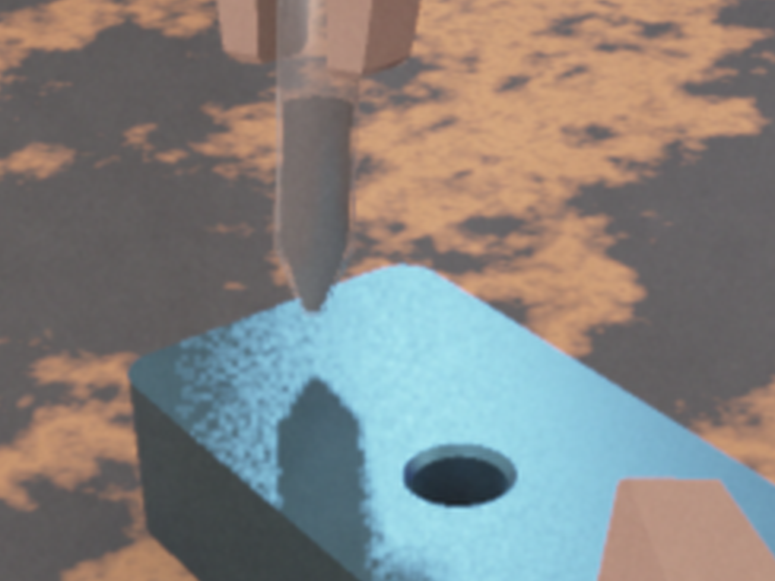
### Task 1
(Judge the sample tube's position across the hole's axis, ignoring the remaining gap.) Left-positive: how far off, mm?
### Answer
20.9 mm

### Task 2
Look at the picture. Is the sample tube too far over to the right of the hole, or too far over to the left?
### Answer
left

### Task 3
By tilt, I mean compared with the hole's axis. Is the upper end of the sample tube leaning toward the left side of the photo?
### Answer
No

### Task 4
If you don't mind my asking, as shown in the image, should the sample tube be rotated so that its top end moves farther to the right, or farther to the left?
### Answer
Its top end should move 4° farther to the left.

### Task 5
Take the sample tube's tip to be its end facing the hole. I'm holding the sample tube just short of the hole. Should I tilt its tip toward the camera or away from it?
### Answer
Away from the camera.

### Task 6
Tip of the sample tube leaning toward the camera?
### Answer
Yes

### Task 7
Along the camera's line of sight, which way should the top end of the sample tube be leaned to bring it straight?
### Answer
Toward the camera

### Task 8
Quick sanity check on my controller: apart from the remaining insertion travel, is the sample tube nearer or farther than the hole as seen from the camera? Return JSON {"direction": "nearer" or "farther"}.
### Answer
{"direction": "farther"}

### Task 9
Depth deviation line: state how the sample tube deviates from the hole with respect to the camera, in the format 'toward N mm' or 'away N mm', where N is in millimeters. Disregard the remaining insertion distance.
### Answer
away 35.9 mm
